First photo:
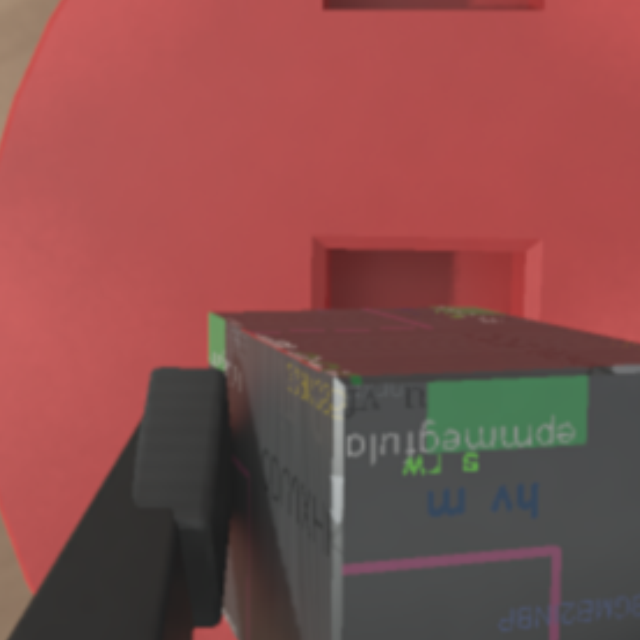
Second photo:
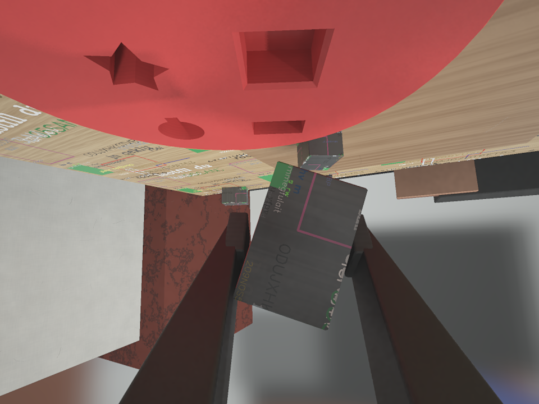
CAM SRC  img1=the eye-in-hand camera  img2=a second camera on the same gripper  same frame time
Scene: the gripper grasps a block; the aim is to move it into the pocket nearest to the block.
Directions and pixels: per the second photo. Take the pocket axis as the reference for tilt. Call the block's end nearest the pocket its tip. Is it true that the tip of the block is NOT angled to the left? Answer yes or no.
yes
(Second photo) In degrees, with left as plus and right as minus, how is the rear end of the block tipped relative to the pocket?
+19.9°
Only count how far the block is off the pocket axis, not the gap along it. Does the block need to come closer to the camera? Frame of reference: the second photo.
No.
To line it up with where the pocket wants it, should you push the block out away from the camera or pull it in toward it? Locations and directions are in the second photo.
Push out
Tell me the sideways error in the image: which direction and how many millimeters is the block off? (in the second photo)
Right, 10.1 mm
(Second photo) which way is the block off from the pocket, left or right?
right
